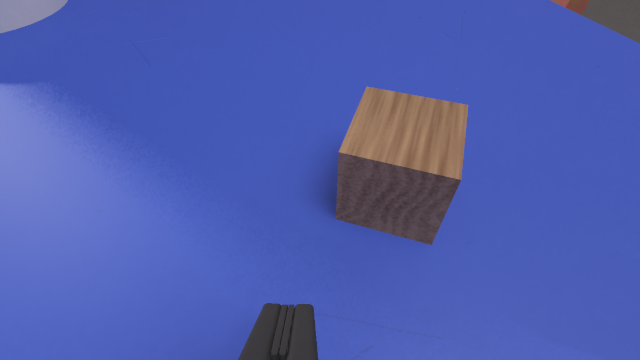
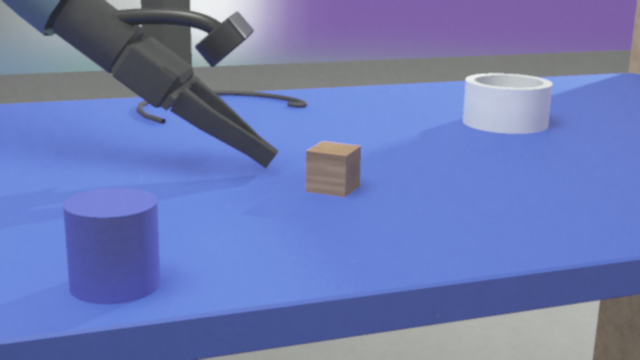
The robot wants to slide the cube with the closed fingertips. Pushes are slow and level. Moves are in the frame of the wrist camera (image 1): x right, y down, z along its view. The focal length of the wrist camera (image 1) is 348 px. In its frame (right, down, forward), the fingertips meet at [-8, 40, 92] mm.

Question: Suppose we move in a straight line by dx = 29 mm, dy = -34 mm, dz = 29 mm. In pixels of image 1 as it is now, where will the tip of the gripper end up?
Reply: [379, 197]

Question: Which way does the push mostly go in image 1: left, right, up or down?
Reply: up

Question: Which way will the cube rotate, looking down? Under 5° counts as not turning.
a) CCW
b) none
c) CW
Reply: b
